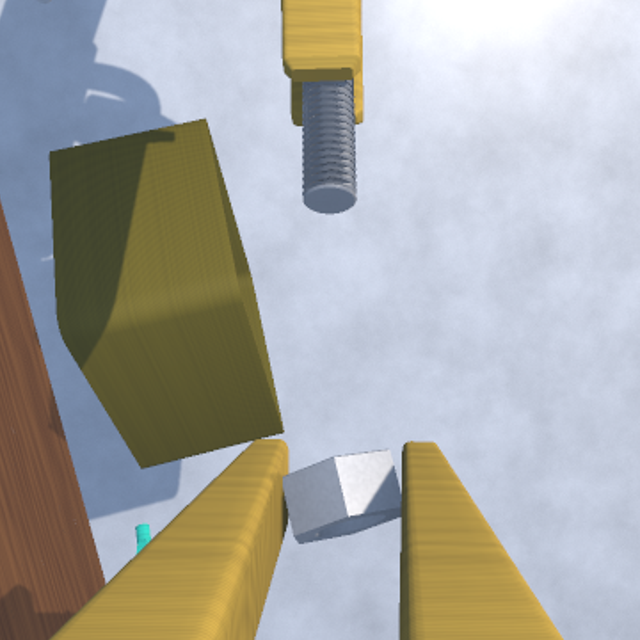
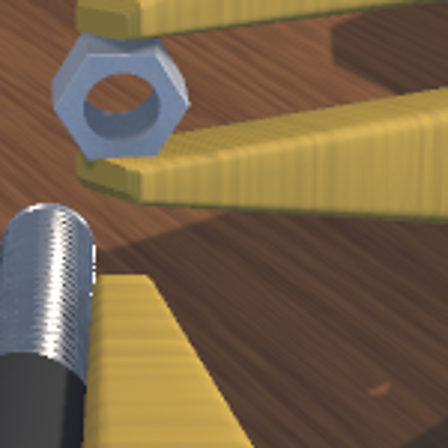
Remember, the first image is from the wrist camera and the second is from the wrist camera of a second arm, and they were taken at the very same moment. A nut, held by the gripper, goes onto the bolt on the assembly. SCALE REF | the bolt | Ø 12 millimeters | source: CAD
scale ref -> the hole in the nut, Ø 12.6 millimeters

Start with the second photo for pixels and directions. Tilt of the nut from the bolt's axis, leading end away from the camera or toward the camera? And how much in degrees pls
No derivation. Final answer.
12 degrees away
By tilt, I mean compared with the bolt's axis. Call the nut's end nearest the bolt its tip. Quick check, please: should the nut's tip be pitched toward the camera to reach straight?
Yes
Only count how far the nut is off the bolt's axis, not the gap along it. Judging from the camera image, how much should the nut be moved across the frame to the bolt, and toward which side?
9 mm toward the left
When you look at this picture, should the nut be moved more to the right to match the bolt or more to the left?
left
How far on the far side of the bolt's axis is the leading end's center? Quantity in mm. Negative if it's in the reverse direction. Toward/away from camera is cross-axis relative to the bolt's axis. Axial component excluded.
-2
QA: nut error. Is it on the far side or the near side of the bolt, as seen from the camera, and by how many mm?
Near side, 2 mm
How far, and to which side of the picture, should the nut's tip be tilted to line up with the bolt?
5° to the left
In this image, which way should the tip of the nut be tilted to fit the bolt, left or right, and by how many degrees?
Left, 5 degrees
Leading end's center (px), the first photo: (337, 468)
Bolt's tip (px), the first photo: (329, 201)
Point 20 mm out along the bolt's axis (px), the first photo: (330, 284)
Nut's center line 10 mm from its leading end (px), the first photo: (350, 524)
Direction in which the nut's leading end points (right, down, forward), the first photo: [-0.26, -0.89, 0.38]
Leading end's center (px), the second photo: (121, 107)
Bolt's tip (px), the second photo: (48, 246)
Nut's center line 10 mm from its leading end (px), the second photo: (117, 80)
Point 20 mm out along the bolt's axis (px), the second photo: (55, 195)
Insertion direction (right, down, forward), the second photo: [0.00, 0.18, -0.98]
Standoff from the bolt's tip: 61 mm
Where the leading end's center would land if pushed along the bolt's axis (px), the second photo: (119, 237)
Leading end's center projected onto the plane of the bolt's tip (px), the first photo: (332, 178)
